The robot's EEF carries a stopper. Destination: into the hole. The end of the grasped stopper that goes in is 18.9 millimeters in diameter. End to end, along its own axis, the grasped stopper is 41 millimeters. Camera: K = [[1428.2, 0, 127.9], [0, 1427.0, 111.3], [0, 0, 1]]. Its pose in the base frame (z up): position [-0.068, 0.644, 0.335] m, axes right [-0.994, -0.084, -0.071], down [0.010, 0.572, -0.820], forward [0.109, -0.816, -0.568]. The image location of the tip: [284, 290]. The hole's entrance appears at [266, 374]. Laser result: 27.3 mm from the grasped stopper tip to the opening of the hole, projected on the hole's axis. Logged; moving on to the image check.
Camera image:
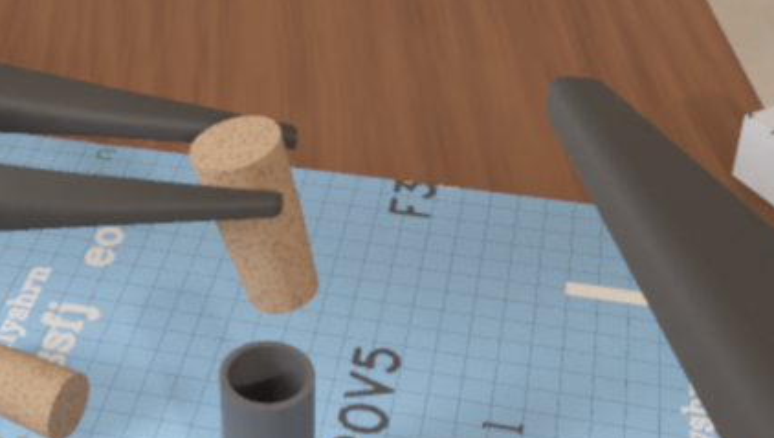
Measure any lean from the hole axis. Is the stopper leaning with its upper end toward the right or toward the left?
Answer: Its upper end is leaning toward the left.

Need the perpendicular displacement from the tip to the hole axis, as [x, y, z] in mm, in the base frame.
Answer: [4.3, -0.6, 0.0]

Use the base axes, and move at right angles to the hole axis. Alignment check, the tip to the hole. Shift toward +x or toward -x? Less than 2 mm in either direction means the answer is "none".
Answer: +x

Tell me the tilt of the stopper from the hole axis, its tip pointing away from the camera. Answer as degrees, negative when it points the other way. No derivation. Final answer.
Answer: -3.2

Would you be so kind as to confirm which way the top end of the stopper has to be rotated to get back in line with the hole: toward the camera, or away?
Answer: Toward

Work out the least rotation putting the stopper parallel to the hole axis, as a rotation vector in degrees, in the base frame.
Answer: [-3, -14, 0]

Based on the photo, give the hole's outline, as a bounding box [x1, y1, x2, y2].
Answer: [227, 346, 307, 403]

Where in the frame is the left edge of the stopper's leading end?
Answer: [249, 297]

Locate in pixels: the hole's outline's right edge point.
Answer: [307, 374]

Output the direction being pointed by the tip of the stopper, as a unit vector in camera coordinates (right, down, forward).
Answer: [0.31, 0.82, 0.48]

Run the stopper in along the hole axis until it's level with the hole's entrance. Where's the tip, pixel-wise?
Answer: [285, 376]
